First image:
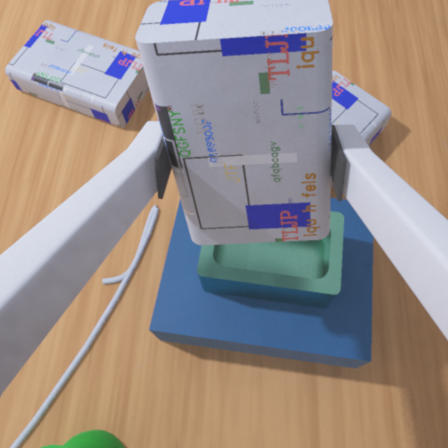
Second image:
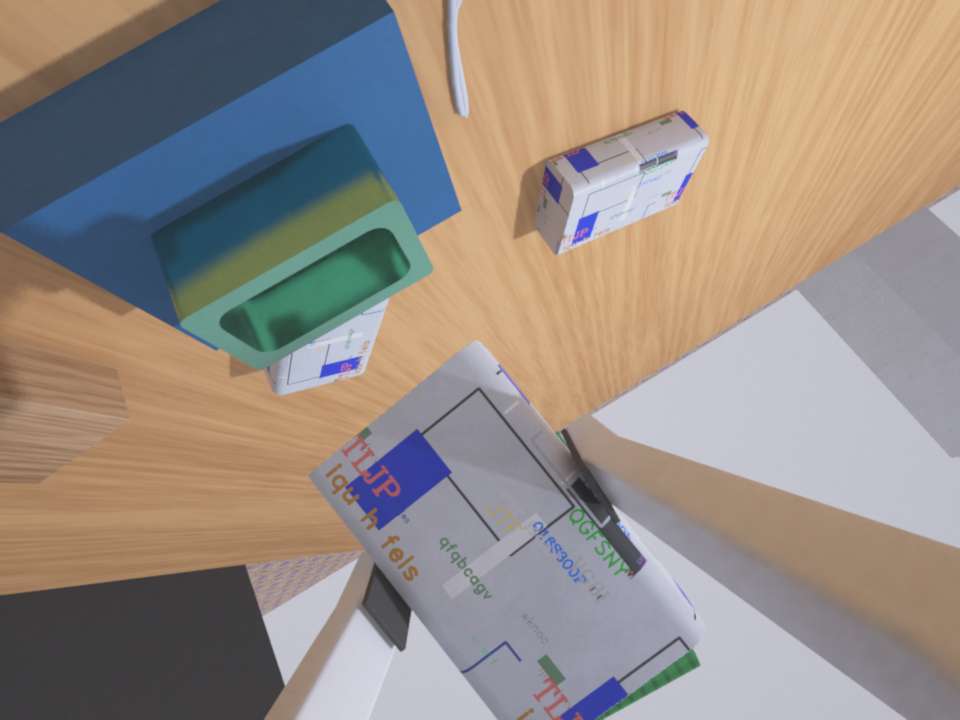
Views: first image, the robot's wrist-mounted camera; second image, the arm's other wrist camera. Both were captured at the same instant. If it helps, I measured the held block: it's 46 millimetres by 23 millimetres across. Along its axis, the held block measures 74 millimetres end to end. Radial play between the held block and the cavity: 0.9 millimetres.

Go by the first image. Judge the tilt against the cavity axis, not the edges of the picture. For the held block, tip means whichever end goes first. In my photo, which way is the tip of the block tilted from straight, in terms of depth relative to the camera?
Toward the camera
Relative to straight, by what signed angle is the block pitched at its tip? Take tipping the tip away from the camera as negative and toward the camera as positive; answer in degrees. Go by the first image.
+19.0°
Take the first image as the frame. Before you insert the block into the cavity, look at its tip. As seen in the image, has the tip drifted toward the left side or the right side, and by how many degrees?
The right side, 8.5 degrees
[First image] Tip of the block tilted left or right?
Right
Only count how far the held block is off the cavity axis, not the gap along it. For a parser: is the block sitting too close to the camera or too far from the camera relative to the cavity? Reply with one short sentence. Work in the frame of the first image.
It is too close to the camera.
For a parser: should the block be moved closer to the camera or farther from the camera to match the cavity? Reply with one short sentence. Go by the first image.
It should be moved farther from the camera.
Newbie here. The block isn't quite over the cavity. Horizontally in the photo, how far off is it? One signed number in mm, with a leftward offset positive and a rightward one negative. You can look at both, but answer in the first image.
+5.9 mm
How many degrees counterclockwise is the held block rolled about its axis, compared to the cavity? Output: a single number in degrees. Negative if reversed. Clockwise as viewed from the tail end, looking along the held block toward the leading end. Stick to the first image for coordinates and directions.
+7.5
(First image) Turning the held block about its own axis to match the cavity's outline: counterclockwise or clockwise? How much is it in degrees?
7.5 degrees clockwise
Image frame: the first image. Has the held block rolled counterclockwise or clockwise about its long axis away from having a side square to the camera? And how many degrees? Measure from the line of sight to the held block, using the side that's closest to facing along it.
6.2 degrees clockwise
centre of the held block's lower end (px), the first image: (260, 215)
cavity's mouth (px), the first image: (272, 243)
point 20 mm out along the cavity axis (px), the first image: (275, 226)
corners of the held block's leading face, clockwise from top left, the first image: (197, 194), (324, 188), (331, 239), (189, 245)
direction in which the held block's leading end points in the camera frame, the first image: [0.07, 0.76, 0.65]
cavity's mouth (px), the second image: (321, 294)
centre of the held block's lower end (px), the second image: (399, 405)
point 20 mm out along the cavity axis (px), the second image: (350, 355)
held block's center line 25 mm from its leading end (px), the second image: (468, 493)
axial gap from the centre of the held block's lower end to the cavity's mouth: 39.3 mm
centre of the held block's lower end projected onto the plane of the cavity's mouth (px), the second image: (334, 275)
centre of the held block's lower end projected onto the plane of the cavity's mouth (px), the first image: (257, 250)
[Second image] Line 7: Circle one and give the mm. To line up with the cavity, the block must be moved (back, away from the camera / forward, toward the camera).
Back, away from the camera, 5.1 mm
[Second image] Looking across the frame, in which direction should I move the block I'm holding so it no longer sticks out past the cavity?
To the left.
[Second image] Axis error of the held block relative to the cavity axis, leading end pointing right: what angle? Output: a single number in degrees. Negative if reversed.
-12.1
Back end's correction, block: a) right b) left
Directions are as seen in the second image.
b
